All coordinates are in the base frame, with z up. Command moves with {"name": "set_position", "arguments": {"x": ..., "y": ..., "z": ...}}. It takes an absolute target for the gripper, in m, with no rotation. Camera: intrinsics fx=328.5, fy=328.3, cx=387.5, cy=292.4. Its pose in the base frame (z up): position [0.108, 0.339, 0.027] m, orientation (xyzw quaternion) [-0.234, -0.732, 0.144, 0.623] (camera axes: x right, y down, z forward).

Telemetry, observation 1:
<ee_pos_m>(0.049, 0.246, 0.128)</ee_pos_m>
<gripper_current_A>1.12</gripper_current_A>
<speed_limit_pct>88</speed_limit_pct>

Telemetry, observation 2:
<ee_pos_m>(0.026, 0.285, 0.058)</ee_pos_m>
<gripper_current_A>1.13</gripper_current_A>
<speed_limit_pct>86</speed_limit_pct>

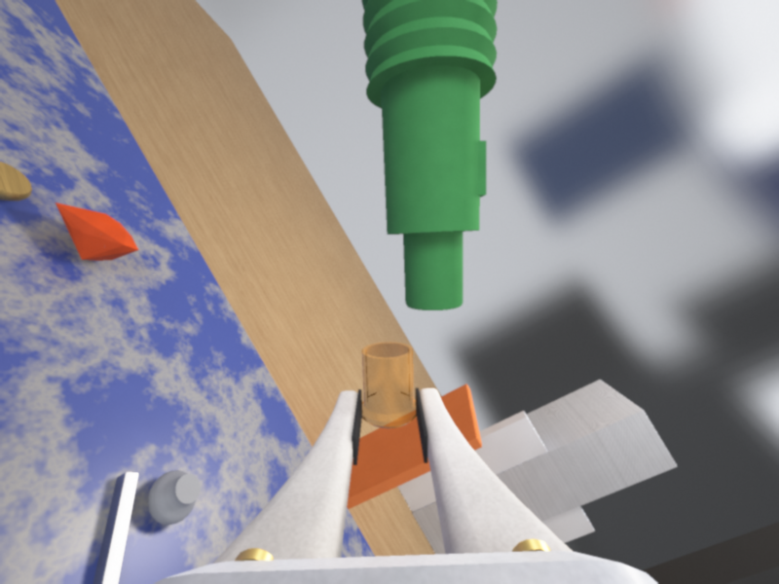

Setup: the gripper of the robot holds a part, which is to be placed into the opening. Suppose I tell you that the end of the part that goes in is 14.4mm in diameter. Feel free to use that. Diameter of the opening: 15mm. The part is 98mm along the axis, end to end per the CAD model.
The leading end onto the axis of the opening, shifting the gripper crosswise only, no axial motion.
{"name": "set_position", "arguments": {"x": 0.001, "y": 0.277, "z": 0.045}}
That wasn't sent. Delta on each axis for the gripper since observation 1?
(-0.023, 0.039, -0.070)
